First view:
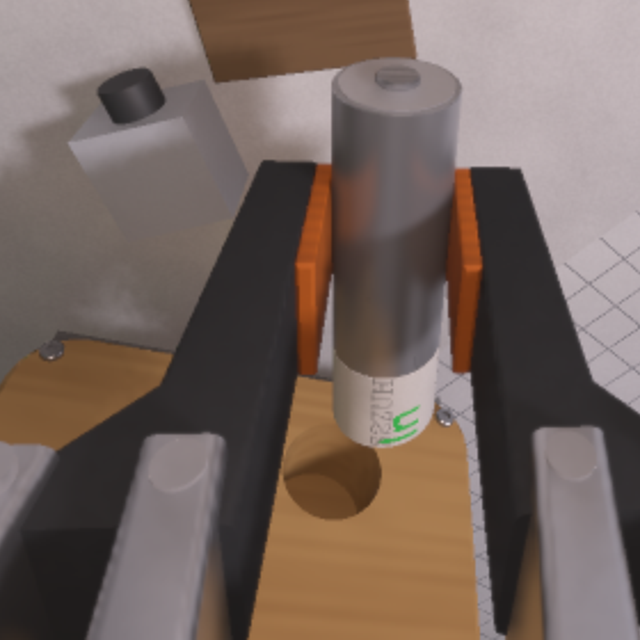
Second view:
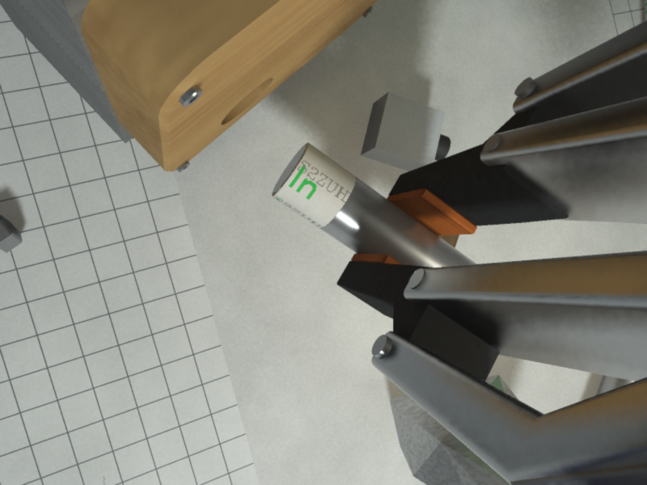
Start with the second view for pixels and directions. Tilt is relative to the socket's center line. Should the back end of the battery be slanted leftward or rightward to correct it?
It should be slanted leftward.
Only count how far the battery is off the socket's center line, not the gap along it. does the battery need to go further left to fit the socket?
no
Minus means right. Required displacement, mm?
-3.4 mm
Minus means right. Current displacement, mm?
3.4 mm
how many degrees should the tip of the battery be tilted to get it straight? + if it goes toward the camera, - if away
-6°
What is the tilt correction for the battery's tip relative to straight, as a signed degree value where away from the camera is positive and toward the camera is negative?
+6°
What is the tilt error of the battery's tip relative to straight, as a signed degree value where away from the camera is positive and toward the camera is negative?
-6°
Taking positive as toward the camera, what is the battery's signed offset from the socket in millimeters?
+1.7 mm
